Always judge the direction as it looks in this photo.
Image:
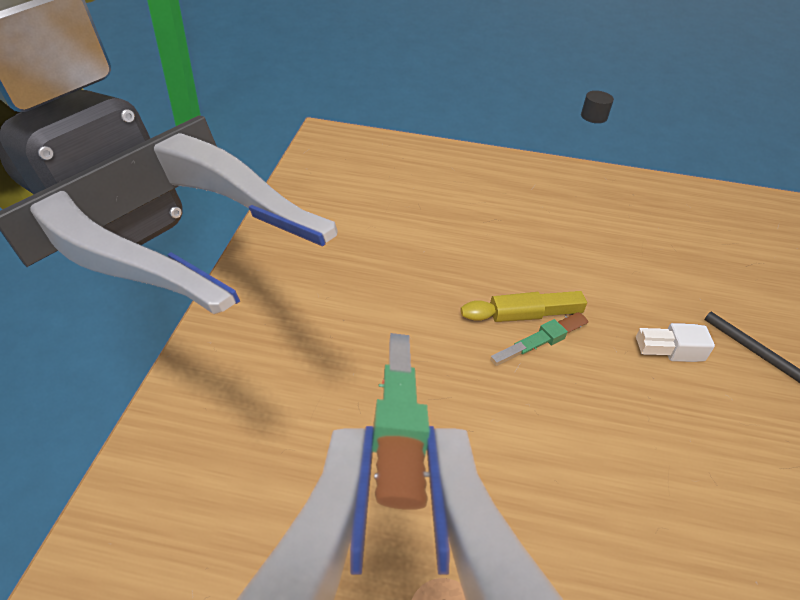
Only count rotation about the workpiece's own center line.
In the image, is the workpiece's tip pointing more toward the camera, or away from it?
away
